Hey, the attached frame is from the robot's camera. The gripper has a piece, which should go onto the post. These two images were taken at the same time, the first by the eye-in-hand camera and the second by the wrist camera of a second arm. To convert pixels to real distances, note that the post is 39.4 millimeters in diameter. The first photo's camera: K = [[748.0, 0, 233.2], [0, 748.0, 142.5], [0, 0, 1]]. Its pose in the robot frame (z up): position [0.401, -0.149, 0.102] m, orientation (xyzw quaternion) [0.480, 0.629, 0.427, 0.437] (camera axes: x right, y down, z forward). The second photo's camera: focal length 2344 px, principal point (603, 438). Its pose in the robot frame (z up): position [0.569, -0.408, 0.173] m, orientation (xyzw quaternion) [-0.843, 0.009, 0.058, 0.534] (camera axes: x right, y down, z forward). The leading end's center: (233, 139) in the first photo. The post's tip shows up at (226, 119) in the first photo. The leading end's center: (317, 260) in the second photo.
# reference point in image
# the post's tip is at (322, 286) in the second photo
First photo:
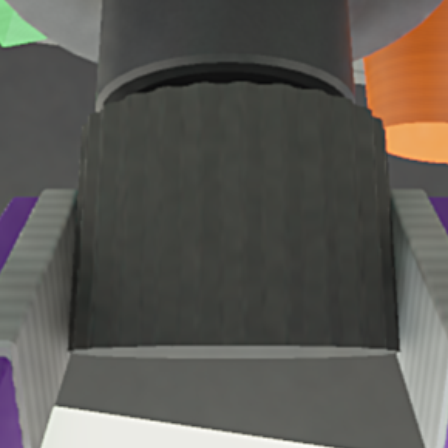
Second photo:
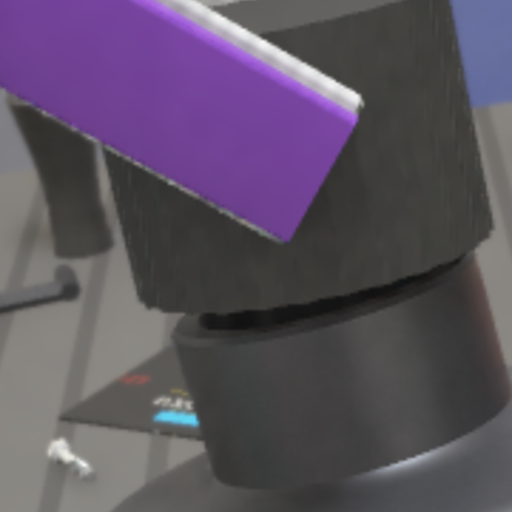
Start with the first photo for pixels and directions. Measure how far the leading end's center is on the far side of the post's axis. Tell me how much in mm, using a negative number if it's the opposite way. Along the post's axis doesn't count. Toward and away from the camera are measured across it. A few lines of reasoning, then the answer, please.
The first photo: leading end at (233, 139), post at (226, 119)
The second photo: leading end at (317, 260), post at (322, 286)
Let g be the gap along the axis, d the offset away from the first photo's camera, and s the offset to the right in the first photo
s ≈ 1.1 mm
In the first photo it looks 2.9 mm out along the axis: 0.92 g + 0.4 d = 2.9
In the second photo it looks 0.3 mm across the axis (right is positive): 1.0 d + 0.08 s = 0.3
Solving: g = 3.1 mm, d = 0.2 mm
Answer: +0.2
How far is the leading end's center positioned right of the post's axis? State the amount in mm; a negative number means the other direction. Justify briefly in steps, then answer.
Leading end at (233, 139), post at (226, 119)
Gap along the axis ≈ 3.1 mm
Pushed straight on, it lands at (233, 120)
Its miss has a component of 7.5 px right
Scale that way ≈ 6.55 px/mm
Offset = 7.5 / 6.55 = 1.1 mm
Answer: +1.1
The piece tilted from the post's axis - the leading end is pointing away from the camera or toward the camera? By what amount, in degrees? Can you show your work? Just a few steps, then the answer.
Leading end at (233, 139)
30 mm back along its center line: (233, 344)
If it were straight, that would be at (236, 343)
The difference has a component of 1.7 px away from the camera
At about 0.85 px/mm, that's 1.7 / 0.85 = 2.0 mm
Its tail end leans asin(2.0 / 30) = 4° that way, so its leading end points toward the camera
Answer: 4° toward
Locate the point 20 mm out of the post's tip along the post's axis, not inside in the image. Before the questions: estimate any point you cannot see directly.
(226, 248)
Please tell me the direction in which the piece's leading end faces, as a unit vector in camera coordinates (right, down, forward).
[0.00, -0.95, 0.31]
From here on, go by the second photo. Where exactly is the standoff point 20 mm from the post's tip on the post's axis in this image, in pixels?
(277, 132)
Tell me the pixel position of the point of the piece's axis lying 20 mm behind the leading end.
(283, 104)
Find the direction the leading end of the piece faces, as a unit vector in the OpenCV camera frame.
[0.17, 0.94, 0.30]
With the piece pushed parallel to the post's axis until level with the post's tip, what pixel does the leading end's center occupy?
(323, 284)
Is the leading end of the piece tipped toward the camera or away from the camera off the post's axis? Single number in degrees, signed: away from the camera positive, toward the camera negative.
+1
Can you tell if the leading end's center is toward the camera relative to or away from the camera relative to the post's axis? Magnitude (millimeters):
1.1 mm away
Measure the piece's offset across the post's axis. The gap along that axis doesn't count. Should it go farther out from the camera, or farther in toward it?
Farther in toward the camera, 1.1 mm.
